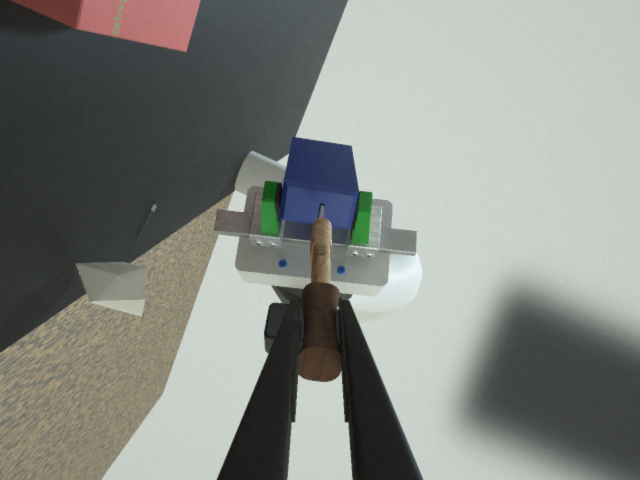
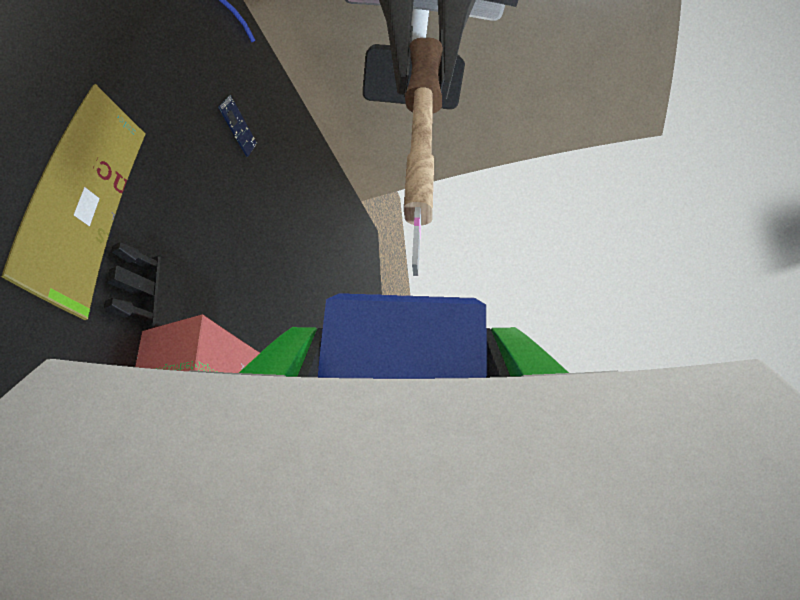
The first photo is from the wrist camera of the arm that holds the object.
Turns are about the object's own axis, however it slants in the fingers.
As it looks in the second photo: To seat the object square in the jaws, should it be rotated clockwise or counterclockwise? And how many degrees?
Clockwise, 9°
